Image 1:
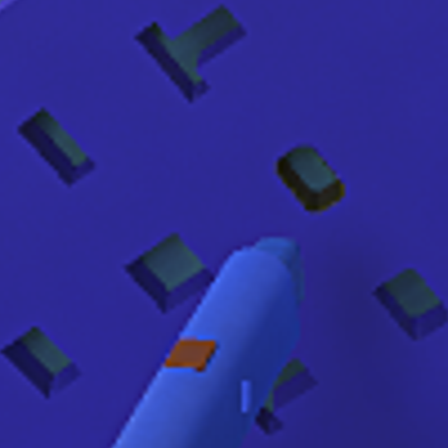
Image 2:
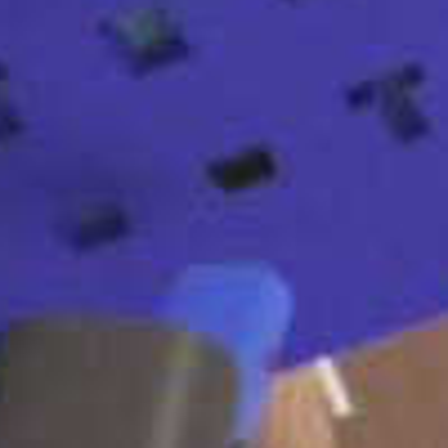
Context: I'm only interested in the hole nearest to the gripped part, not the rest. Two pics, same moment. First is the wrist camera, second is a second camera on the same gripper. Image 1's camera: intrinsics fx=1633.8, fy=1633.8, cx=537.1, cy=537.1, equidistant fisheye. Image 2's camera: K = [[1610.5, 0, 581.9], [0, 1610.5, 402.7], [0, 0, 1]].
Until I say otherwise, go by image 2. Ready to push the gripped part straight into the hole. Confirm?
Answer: No. Swing the gripped part's tail end 8.2 deg right and 19.6 deg away from the camera, pivoting on its tip. Roll it 30.3 deg counterclockwise, as seen from its tail end. Move the gripped part 1 mm left and 2 mm away from the camera. Then guide it straight in.
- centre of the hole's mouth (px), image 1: (310, 179)
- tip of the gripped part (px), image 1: (285, 262)
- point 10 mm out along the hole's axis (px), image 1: (308, 217)
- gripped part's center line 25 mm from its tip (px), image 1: (197, 415)
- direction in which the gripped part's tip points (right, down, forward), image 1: [0.24, -0.71, 0.66]
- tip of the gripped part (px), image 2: (240, 275)
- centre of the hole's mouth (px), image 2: (240, 170)
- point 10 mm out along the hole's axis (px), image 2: (238, 222)
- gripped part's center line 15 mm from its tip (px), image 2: (218, 329)
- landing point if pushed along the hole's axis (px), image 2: (246, 156)
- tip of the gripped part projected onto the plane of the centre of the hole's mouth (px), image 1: (291, 176)

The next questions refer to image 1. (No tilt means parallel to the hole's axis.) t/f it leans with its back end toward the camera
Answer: false

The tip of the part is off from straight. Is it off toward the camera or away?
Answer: toward
